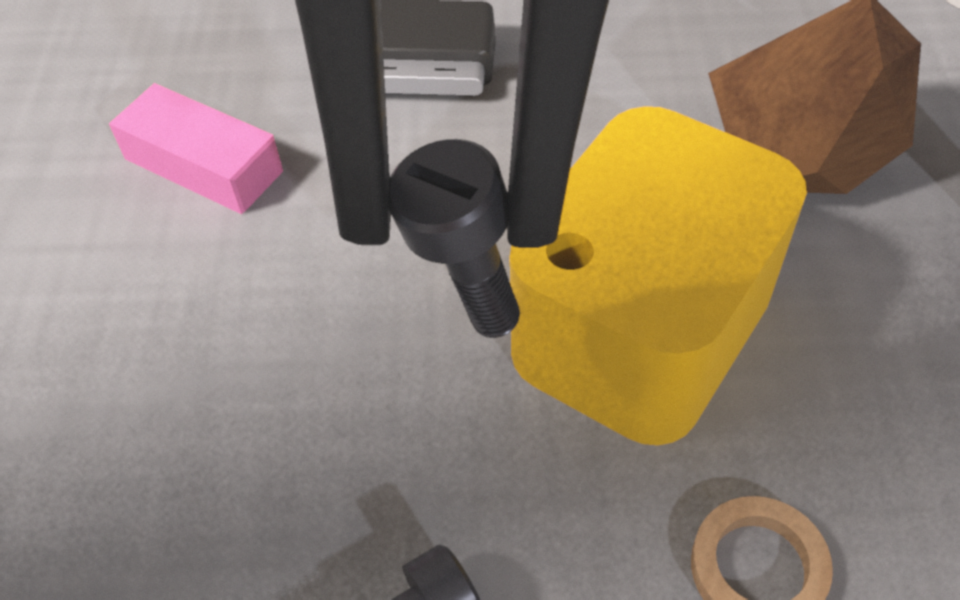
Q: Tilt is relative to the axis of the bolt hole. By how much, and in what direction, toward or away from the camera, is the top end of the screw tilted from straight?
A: 4° toward the camera

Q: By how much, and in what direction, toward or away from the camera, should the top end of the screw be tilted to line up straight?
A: 4° away from the camera

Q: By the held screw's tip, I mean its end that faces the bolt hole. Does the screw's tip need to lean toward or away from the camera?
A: It needs to lean toward the camera.

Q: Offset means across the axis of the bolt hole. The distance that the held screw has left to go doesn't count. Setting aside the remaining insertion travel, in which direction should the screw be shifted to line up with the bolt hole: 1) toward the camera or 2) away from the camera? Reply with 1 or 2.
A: 2

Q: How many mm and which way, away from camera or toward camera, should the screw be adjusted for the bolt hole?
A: 21.1 mm away from the camera.

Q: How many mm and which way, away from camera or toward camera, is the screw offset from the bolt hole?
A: 21.1 mm toward the camera.

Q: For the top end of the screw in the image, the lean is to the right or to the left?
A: left

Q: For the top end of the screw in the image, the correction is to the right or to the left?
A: right

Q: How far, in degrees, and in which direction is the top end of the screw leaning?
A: 10° to the left

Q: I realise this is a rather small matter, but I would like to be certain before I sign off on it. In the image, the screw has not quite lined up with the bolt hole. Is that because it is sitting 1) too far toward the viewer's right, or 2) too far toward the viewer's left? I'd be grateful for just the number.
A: 2

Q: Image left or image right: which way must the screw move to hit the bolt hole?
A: Image right

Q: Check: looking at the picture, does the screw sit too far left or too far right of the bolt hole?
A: Too far left
